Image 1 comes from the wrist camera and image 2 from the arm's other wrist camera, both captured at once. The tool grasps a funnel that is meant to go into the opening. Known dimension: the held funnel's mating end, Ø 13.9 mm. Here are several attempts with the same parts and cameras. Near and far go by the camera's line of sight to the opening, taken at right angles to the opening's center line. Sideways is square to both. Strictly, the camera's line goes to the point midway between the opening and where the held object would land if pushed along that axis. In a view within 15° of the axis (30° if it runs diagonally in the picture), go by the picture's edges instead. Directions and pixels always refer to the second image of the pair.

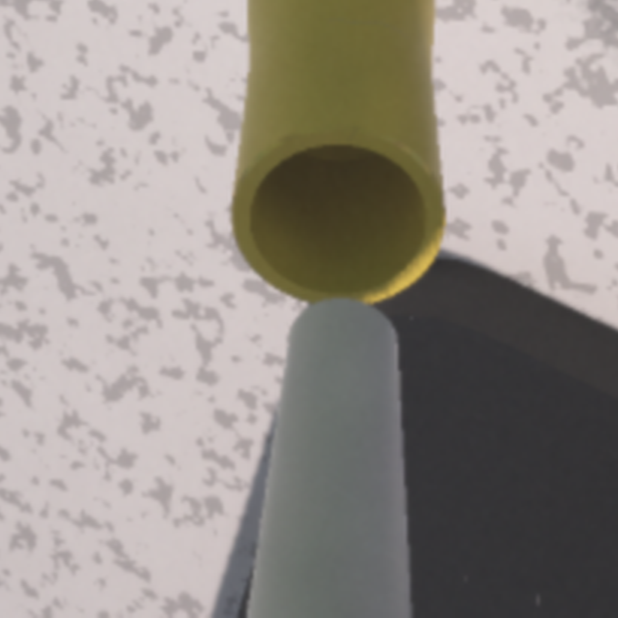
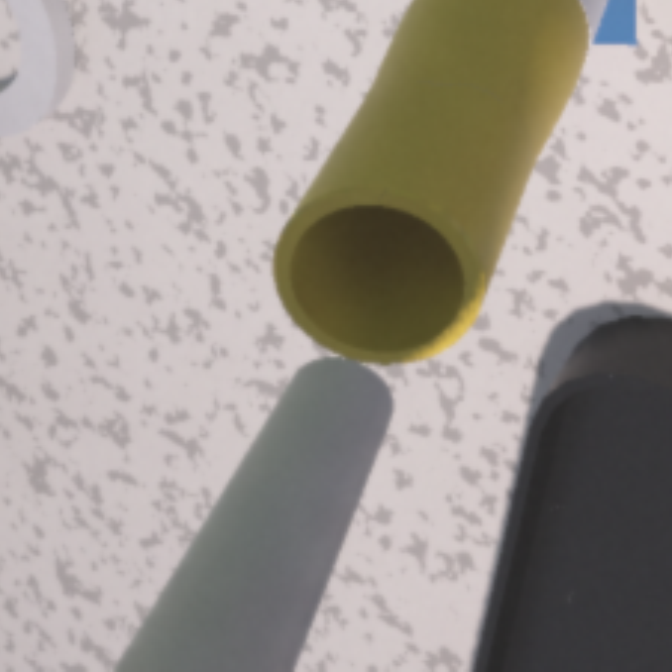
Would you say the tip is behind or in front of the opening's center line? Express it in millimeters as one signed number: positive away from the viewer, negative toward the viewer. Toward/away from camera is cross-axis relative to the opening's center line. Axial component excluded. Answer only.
2.9
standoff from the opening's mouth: 11.9 mm

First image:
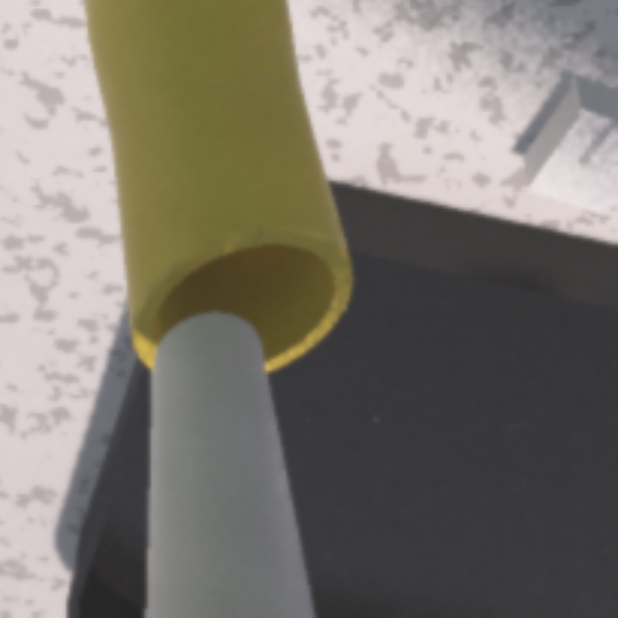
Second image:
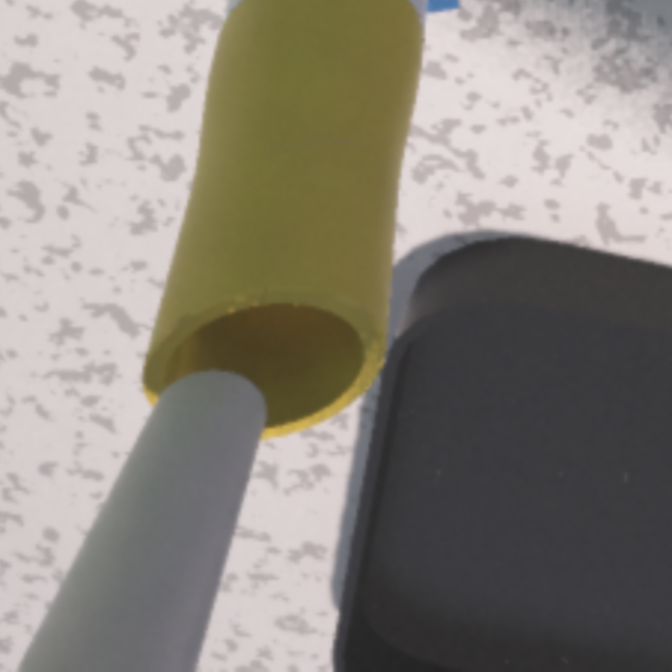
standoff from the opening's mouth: 4.2 mm

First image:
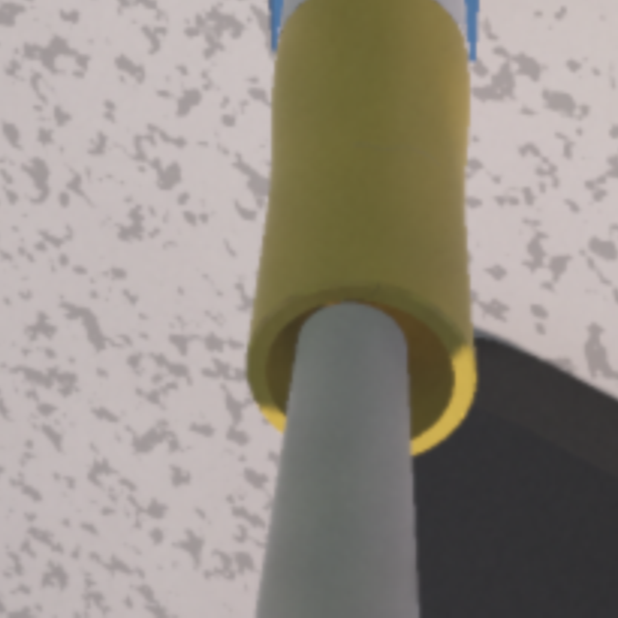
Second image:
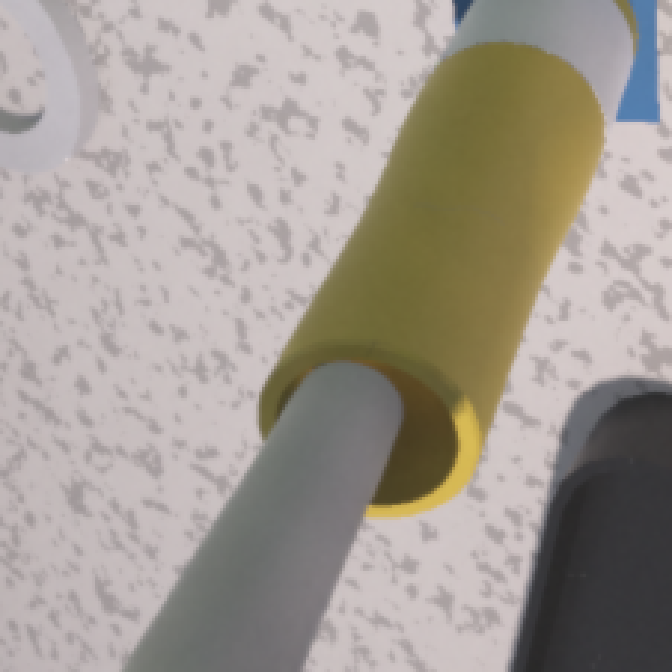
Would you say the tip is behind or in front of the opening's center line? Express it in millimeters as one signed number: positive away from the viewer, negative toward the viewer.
-4.0
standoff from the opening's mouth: 0.9 mm

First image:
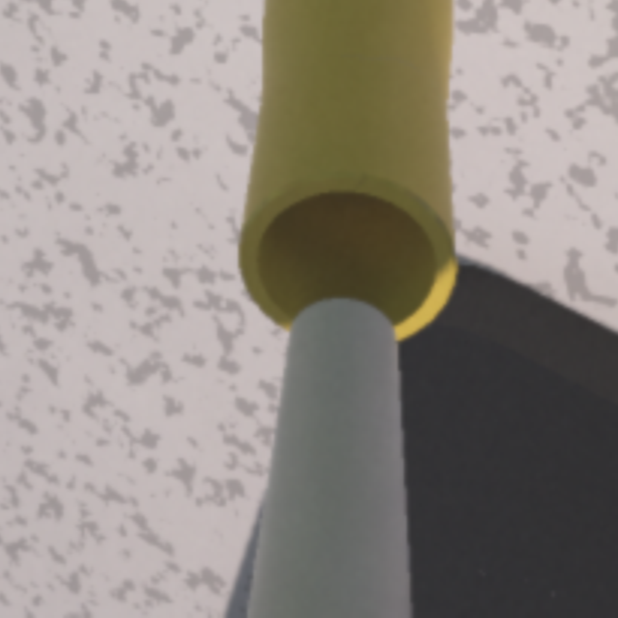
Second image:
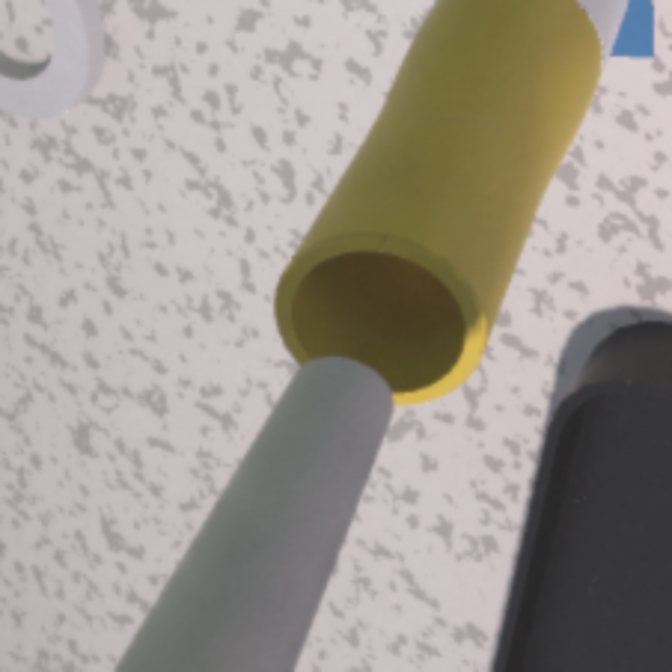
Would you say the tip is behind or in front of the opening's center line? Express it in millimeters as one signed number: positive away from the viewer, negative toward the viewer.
0.0
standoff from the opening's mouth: 9.1 mm
